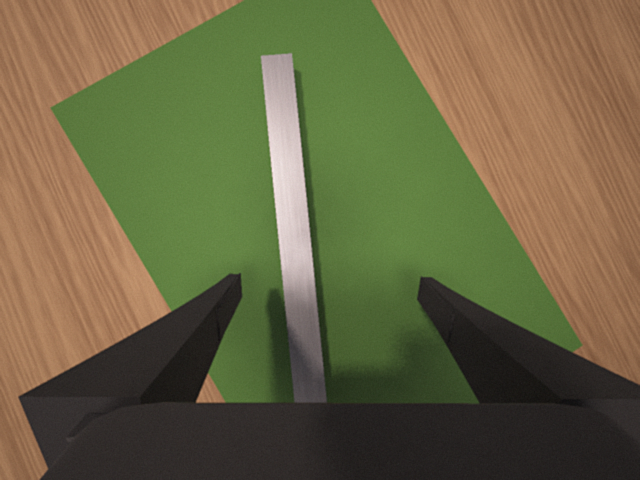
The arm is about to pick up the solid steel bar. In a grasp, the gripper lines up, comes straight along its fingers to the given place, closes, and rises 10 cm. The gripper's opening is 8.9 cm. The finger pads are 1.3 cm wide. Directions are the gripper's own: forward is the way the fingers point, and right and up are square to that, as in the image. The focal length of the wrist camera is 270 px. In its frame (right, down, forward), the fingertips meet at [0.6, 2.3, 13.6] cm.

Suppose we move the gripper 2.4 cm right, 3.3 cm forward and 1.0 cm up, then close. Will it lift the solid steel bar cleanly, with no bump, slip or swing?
No
